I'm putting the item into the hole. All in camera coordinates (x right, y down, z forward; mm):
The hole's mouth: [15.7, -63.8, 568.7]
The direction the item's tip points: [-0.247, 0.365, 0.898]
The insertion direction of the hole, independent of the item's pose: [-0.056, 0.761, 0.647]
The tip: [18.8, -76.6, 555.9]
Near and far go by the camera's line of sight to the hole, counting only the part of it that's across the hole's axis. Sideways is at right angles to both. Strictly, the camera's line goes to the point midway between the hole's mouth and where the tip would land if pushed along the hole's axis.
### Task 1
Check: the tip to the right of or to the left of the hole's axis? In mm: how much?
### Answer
2.1 mm right

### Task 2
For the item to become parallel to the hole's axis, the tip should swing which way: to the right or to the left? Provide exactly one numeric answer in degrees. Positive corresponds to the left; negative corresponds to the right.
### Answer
-13

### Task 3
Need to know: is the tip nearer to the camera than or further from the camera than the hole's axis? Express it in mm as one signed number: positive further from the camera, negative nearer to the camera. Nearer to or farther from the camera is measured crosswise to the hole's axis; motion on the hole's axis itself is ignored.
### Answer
-1.3

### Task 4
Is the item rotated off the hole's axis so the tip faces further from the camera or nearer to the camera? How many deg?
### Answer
26° further
